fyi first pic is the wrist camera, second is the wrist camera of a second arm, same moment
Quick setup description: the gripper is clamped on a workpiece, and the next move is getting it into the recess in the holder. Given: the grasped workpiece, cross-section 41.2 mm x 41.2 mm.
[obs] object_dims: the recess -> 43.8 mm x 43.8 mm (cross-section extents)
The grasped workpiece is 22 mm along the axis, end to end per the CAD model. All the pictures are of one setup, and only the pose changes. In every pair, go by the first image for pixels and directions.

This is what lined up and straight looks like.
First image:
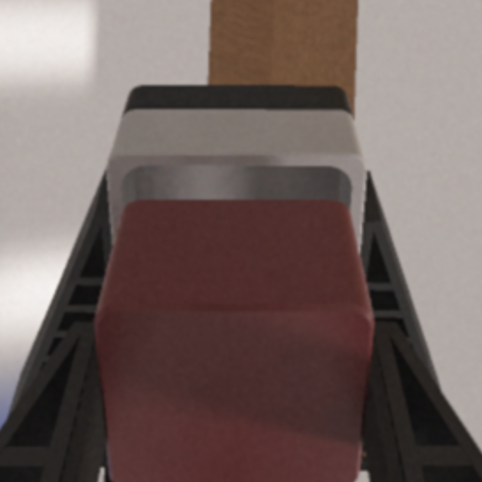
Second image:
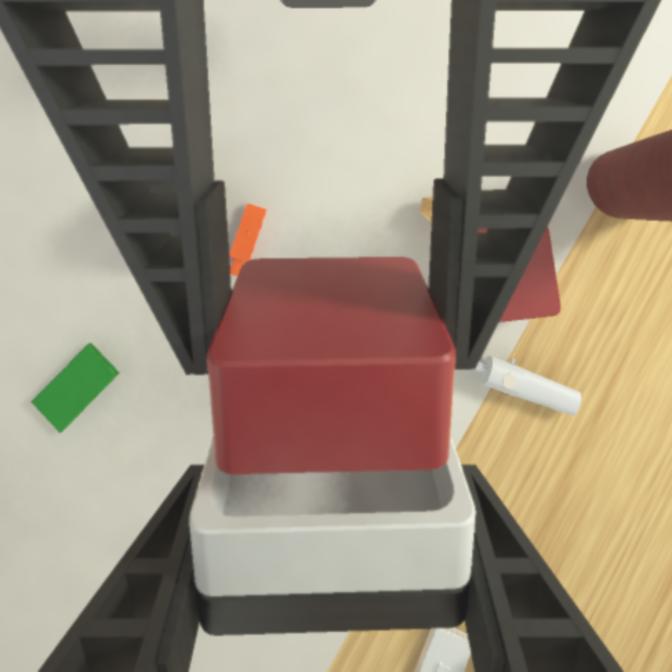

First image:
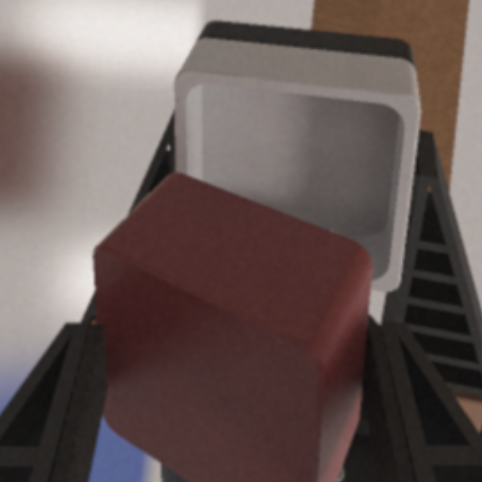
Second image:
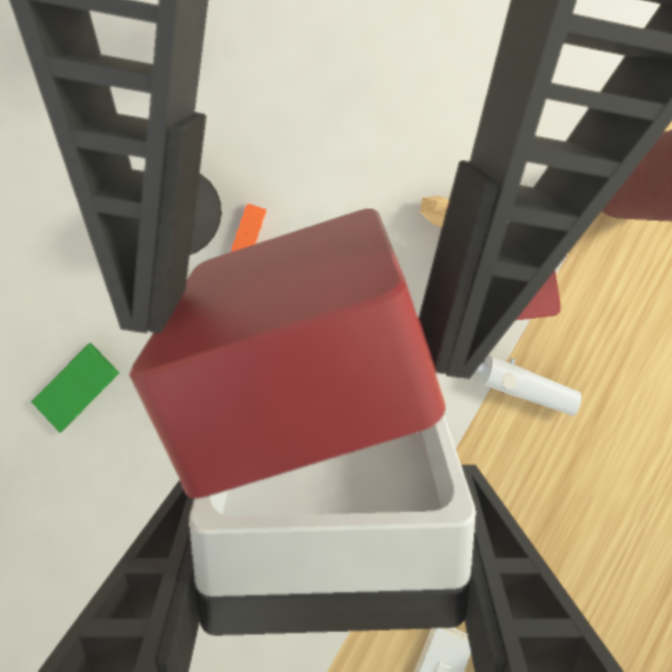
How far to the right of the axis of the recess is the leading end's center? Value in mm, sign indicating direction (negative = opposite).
-1.6

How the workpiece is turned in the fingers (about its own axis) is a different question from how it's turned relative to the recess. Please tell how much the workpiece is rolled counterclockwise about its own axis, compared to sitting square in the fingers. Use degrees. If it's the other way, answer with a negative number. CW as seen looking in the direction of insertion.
-0.7

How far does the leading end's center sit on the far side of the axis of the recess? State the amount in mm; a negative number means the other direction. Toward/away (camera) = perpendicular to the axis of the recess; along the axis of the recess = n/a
10.5

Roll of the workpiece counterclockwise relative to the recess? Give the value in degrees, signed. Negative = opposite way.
0.6
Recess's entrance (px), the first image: x=289, y=185
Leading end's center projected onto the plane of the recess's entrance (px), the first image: x=274, y=222

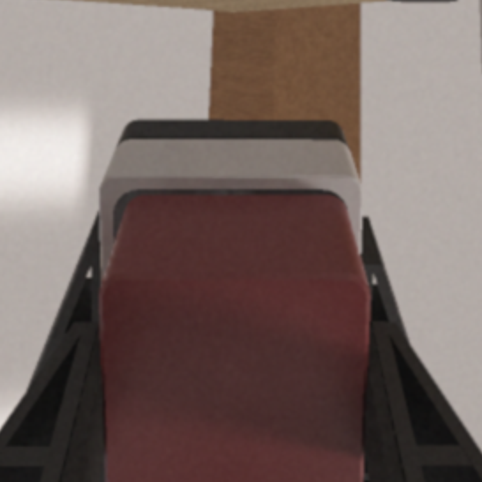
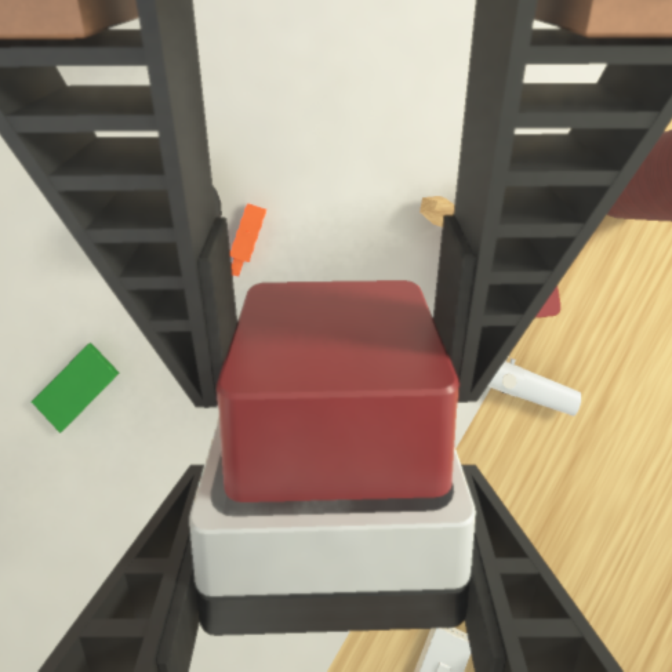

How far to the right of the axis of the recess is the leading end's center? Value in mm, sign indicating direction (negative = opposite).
1.1

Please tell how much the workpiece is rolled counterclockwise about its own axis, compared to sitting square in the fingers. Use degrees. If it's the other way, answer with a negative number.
0.0

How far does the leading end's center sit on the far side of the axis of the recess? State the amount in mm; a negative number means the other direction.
-0.7

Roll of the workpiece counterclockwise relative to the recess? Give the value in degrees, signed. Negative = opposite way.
0.0
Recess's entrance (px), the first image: x=230, y=295
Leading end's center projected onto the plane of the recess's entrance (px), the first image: x=236, y=292

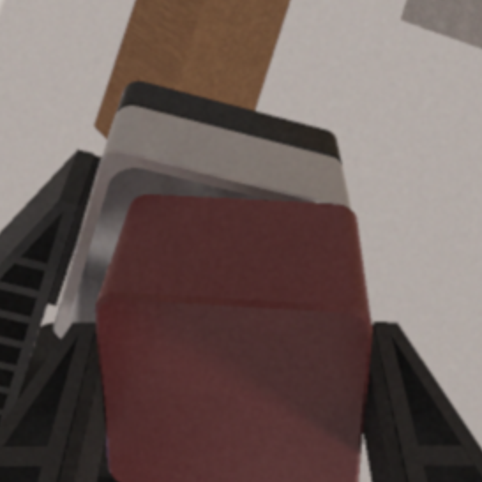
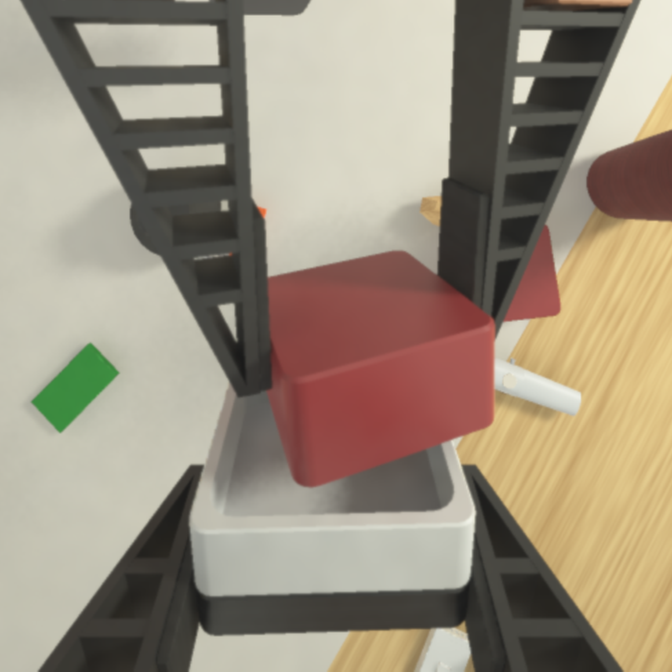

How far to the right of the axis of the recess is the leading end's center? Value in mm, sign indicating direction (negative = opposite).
8.4

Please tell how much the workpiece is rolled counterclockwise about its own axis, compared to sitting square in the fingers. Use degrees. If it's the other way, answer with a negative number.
-0.1

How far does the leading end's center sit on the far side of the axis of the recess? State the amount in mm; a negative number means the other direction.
-2.5

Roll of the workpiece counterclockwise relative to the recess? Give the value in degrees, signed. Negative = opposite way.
17.0
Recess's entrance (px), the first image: x=198, y=277
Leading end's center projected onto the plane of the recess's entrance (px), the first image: x=242, y=269

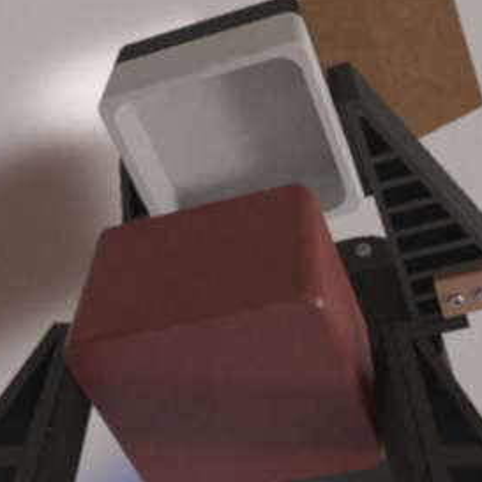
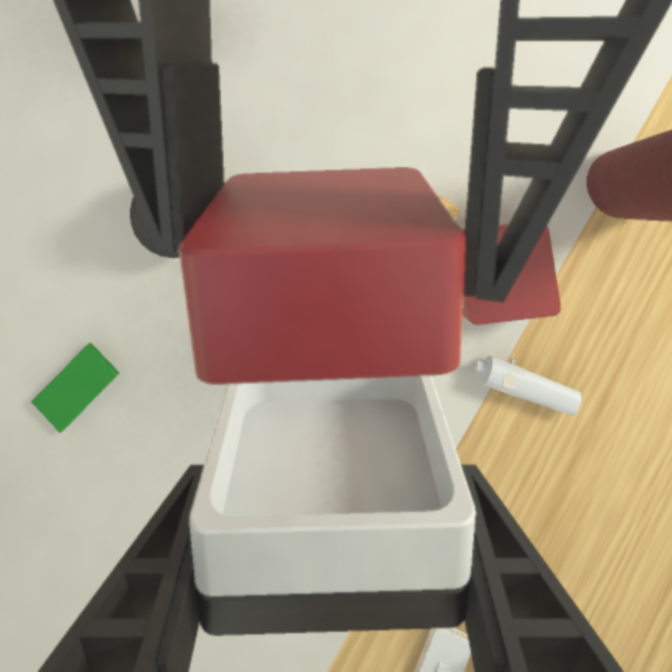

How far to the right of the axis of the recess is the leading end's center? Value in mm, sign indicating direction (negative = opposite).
1.3

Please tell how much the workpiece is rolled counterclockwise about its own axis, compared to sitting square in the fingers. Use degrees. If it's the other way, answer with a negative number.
19.1

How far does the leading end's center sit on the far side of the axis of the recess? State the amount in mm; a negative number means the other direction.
4.8

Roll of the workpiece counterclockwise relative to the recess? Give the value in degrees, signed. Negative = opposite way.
-0.5
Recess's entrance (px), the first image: x=233, y=158
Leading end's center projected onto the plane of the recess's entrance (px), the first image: x=238, y=175

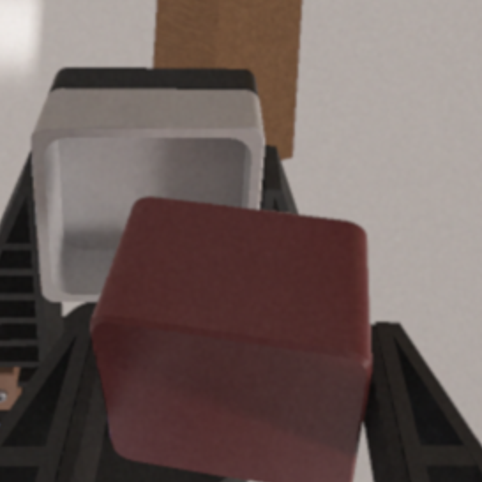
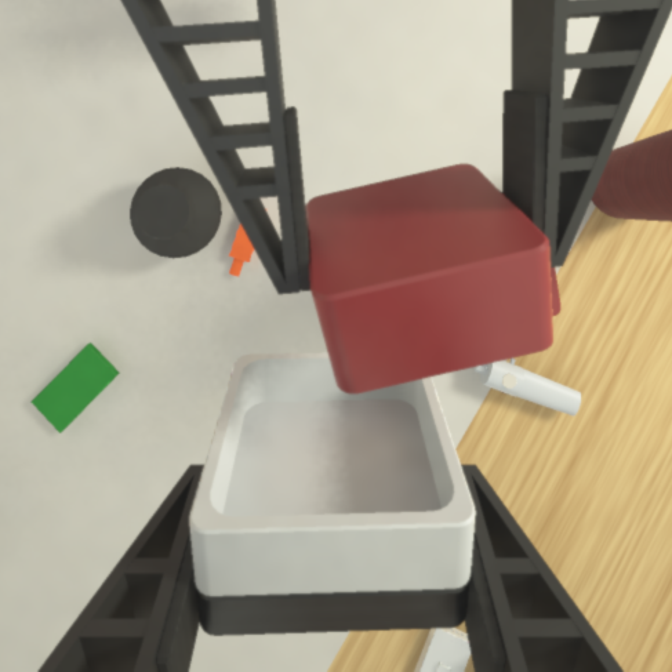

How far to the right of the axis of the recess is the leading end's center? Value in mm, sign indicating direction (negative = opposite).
20.0

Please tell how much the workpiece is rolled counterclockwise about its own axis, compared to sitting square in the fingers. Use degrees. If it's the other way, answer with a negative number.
0.3

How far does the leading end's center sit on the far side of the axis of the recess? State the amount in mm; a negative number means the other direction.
-7.1

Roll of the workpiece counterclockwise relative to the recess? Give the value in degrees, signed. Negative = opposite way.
2.9
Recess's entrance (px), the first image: x=149, y=219
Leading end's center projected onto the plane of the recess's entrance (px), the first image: x=240, y=192
